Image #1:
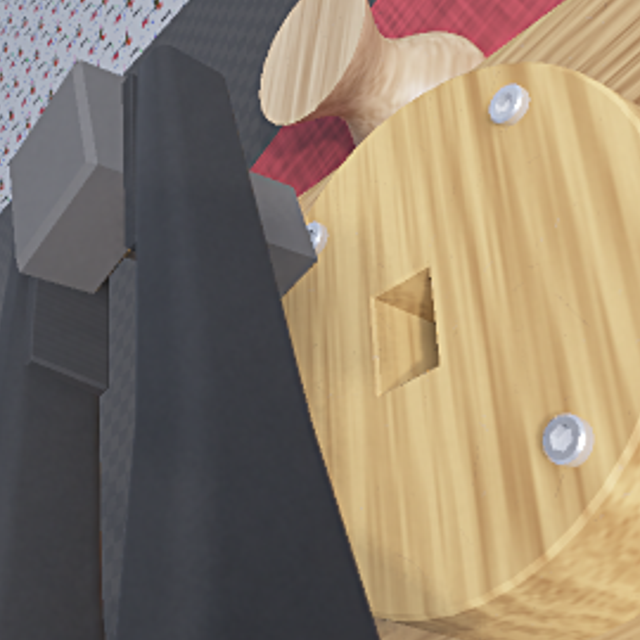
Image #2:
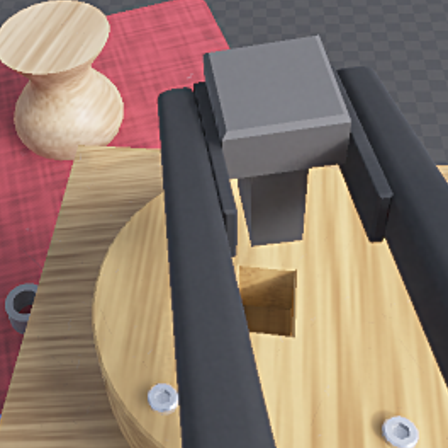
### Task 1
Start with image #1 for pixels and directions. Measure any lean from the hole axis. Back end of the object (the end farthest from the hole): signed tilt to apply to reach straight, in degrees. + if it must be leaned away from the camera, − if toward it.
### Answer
3°
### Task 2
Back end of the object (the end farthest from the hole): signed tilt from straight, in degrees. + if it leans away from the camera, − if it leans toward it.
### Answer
-3°
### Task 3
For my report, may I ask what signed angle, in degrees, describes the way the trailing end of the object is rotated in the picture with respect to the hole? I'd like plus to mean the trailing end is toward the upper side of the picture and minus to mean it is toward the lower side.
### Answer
-4°
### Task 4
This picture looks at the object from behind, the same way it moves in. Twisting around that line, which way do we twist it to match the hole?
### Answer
Clockwise.
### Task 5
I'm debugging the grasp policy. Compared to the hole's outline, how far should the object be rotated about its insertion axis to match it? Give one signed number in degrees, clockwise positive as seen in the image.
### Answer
14°
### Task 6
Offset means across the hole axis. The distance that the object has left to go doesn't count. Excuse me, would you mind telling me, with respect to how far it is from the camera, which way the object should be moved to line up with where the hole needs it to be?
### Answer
Nearer the camera
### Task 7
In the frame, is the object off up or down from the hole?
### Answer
up
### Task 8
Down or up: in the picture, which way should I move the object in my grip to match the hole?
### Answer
down
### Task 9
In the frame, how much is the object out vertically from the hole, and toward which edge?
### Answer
4.9 mm, toward the top edge
